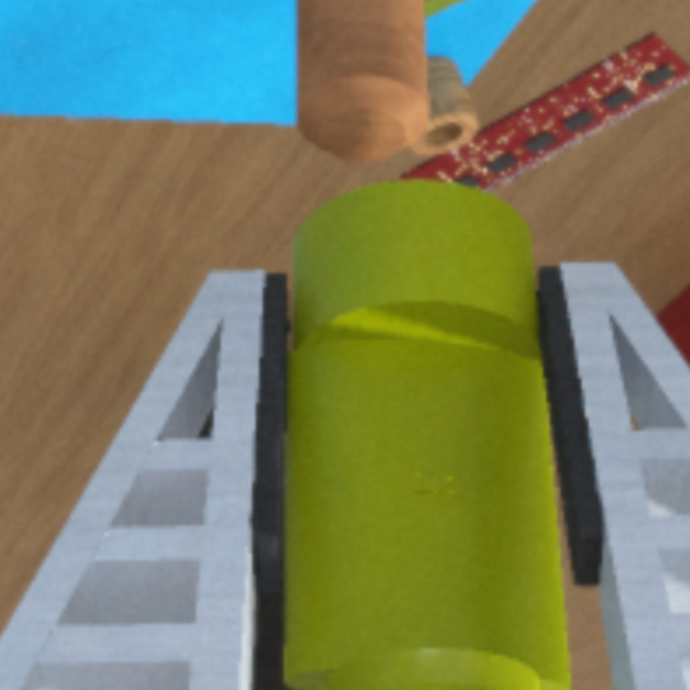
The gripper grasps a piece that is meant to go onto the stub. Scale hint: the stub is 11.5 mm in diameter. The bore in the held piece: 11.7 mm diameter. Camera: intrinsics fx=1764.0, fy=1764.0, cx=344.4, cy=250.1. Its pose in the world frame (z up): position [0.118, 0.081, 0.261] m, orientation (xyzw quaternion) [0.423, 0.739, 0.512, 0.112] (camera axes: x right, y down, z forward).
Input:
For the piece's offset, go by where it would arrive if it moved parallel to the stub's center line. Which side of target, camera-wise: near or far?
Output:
Far.
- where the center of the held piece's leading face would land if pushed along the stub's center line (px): x=408, y=151
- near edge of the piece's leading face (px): x=411, y=177

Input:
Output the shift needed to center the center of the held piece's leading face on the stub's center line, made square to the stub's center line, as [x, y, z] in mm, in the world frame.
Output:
[0.7, -4.4, -1.2]
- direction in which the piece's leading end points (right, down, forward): [-0.01, -0.84, 0.54]
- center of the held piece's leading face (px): x=412, y=246
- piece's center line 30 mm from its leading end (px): x=425, y=584

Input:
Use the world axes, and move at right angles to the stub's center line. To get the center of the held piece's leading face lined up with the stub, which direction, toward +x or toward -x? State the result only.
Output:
+x

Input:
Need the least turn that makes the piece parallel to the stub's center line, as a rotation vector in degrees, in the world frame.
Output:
[0, 0, 0]
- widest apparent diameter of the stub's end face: 88 px
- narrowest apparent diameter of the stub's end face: 52 px
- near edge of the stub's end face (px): x=361, y=109
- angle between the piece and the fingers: 21 deg
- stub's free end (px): x=362, y=136

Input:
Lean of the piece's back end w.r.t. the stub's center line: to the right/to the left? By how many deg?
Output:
0 deg

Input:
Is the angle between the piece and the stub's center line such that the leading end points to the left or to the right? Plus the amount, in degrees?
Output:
0 deg
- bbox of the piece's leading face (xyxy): [292, 177, 530, 307]

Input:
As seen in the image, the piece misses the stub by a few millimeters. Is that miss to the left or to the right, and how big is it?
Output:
To the right, 3.9 mm

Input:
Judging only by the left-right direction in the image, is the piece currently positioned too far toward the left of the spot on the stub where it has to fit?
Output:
No
